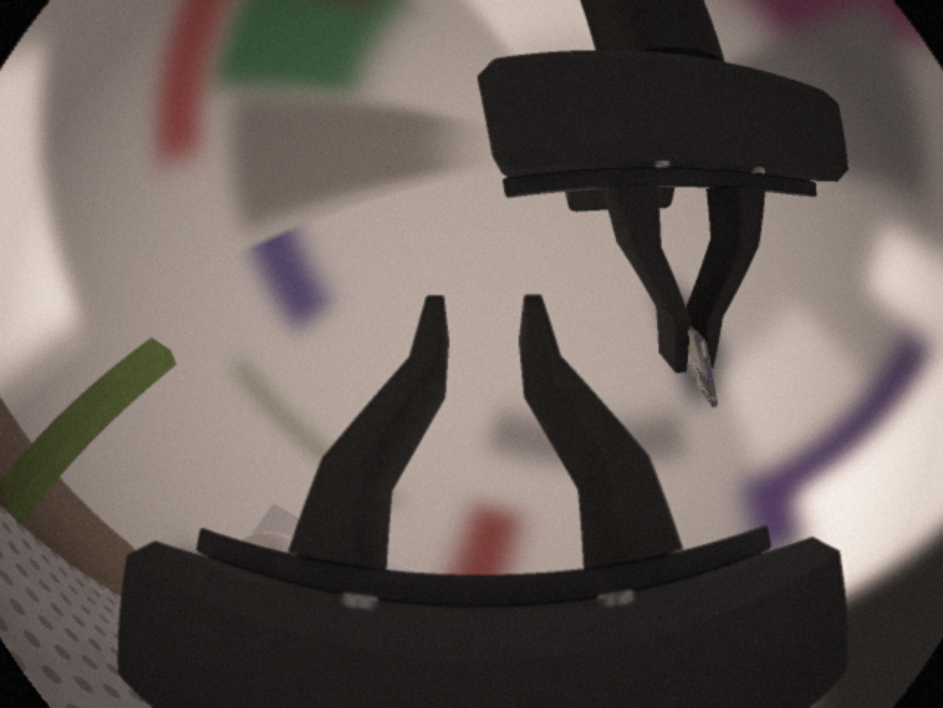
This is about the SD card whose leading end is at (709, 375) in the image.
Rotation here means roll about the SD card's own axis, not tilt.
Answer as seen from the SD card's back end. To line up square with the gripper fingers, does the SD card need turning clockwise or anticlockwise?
anticlockwise
